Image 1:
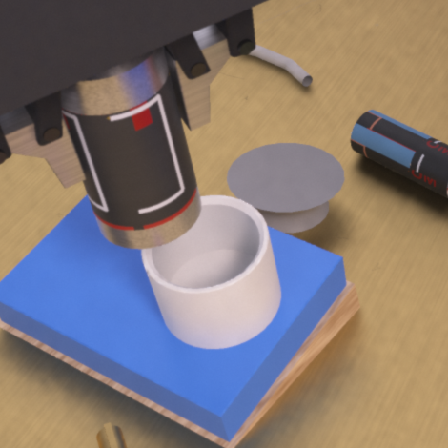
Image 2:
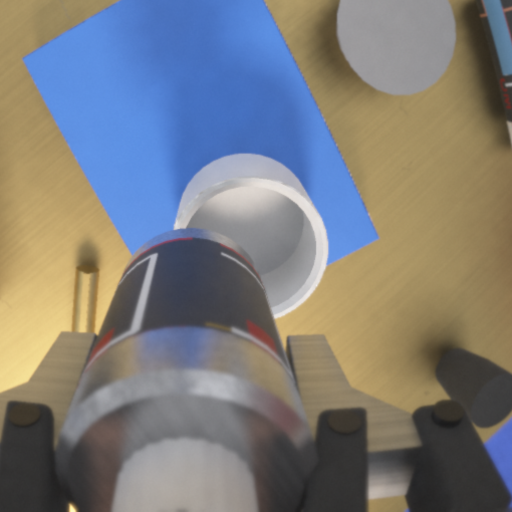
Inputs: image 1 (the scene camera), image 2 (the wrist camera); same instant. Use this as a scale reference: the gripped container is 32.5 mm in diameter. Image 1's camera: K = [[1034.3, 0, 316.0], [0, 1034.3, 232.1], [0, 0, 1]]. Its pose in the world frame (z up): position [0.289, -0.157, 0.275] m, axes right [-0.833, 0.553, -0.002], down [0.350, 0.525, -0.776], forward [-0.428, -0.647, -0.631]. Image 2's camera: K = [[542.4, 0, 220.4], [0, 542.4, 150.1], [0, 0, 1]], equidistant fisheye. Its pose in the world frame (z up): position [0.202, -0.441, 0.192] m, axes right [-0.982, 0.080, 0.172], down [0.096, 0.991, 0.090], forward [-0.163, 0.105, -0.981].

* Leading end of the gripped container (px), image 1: (151, 216)
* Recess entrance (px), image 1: (204, 241)
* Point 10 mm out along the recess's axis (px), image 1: (198, 221)
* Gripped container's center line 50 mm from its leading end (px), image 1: (112, 86)
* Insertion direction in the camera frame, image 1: [0.11, 0.66, 0.74]
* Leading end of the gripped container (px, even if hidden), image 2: (191, 293)
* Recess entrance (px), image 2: (249, 254)
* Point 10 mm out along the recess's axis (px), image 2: (251, 268)
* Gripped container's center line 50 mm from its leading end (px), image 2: (187, 418)
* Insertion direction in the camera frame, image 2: [0.00, -0.18, 0.98]
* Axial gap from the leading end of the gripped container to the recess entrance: 22.5 mm
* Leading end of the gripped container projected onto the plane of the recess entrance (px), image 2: (195, 257)
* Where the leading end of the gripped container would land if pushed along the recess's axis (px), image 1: (166, 262)
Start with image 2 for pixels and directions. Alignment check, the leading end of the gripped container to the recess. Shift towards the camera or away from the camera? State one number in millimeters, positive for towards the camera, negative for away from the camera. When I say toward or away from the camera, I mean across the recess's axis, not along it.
0.9
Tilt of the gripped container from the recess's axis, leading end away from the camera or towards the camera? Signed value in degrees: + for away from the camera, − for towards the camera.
4
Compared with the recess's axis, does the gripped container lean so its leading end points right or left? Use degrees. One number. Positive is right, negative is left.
-2
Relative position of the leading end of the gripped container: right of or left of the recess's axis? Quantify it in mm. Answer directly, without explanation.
Left, 14.4 mm
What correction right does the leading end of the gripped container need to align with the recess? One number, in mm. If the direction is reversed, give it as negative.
14.4
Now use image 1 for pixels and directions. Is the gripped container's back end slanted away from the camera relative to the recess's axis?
Yes
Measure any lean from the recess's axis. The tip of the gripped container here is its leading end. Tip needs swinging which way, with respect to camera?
Away from the camera.
